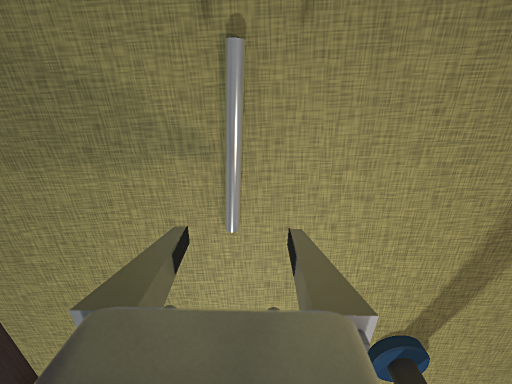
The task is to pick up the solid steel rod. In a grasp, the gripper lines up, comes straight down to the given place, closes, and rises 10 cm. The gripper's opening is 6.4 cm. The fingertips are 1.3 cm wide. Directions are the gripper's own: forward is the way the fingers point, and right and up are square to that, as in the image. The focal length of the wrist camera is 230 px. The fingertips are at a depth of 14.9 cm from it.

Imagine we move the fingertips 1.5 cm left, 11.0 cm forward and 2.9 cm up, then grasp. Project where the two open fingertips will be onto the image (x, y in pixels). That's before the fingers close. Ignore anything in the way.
[200, 149] and [262, 150]

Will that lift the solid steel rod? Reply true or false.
true
